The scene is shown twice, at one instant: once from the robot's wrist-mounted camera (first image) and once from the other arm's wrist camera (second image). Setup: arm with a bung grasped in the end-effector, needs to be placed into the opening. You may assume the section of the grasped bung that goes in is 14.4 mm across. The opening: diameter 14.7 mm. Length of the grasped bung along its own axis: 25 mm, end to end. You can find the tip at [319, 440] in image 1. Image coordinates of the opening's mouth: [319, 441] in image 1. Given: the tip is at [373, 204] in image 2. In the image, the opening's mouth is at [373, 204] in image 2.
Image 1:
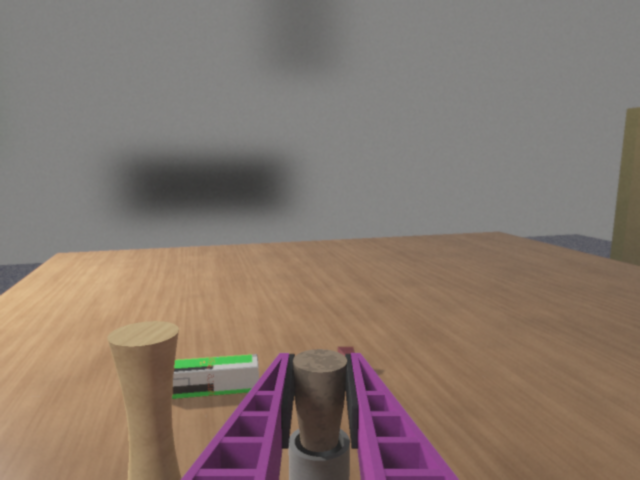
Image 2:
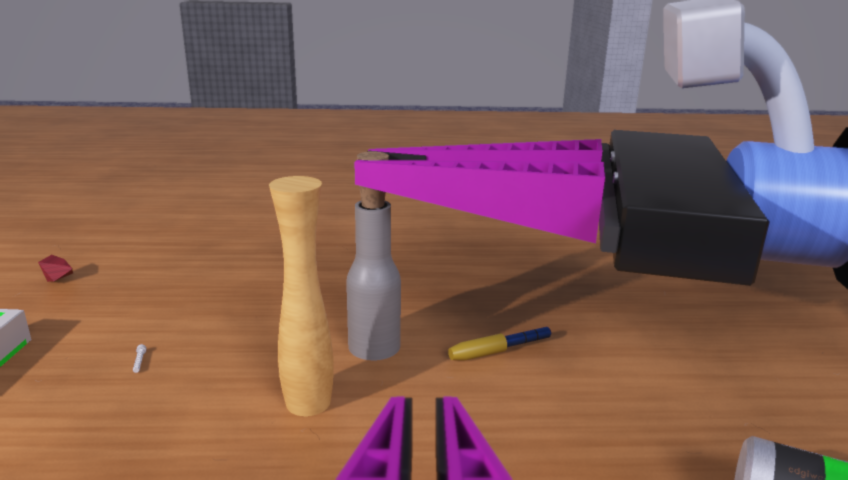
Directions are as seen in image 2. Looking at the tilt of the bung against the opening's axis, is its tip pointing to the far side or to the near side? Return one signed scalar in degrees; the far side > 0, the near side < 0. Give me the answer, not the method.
0
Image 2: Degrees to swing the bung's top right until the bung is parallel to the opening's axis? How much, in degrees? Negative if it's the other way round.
0
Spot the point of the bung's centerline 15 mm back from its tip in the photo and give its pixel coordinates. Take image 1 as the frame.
[319, 393]
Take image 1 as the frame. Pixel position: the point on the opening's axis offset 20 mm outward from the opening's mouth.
[319, 377]
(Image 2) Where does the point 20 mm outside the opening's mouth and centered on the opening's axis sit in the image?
[372, 166]
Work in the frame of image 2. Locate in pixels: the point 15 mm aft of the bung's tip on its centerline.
[372, 175]
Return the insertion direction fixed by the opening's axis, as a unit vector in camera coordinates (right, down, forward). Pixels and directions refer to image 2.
[-0.02, 0.92, 0.39]
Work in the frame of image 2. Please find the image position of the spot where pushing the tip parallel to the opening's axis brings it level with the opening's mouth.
[373, 204]
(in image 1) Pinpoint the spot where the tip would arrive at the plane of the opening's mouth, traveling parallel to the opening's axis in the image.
[319, 441]
